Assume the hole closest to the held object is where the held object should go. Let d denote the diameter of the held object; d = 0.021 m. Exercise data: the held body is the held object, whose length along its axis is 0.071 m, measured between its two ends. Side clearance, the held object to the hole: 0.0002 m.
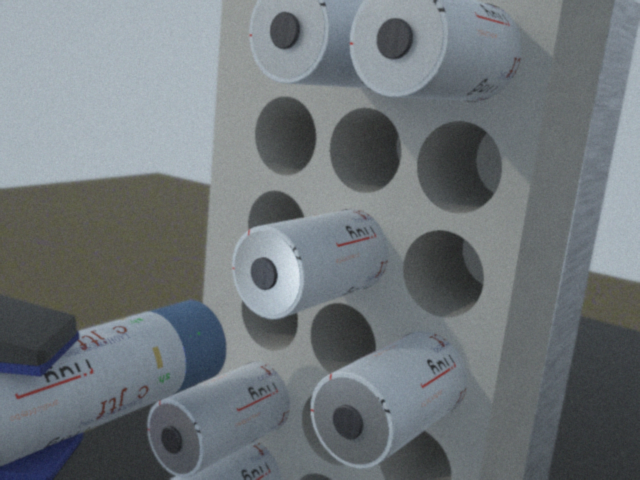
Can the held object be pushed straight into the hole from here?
Yes. It's lined up and straight, so guide it straight in.
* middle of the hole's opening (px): [269, 314]
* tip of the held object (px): [197, 339]
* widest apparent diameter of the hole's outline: 74 px
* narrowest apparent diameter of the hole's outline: 54 px
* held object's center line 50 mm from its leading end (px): [18, 402]
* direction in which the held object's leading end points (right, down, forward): [0.59, -0.14, 0.80]
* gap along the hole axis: 28.5 mm
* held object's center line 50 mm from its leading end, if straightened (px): [18, 401]
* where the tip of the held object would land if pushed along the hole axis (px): [269, 315]
